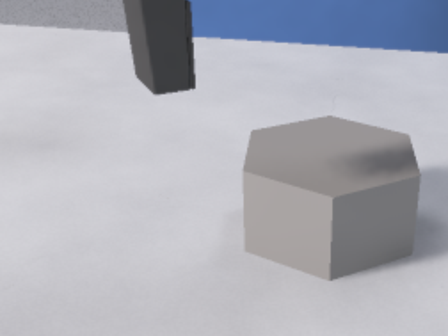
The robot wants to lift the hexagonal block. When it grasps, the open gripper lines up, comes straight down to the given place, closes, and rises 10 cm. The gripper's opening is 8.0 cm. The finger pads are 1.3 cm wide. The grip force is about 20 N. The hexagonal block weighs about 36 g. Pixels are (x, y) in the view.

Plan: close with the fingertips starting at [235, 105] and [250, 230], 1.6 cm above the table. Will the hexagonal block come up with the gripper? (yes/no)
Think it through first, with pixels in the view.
Way in: clear.
The fingers overlap it by 0.7 cm from their tips.
They meet a corner or a slope.
That's too steep for friction to hold.
Answer: no
